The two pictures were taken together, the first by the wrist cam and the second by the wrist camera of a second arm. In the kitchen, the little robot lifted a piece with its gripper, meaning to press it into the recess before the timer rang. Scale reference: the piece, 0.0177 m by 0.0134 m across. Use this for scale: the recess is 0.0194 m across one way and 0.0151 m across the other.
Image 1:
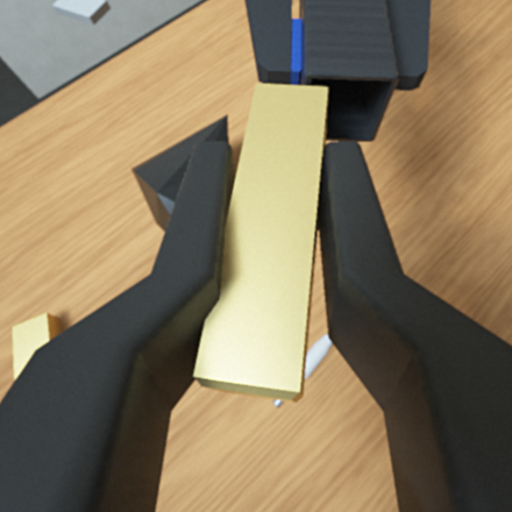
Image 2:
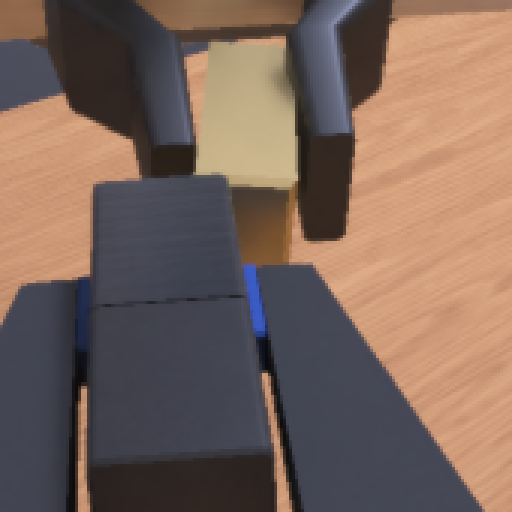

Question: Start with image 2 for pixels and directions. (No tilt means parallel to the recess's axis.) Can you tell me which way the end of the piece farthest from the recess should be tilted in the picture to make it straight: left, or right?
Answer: Left
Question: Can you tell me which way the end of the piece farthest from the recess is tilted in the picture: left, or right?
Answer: Right
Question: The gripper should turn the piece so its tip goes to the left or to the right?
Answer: So the tip goes to the right.
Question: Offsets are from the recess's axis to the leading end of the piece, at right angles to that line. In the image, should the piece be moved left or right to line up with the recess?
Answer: Left
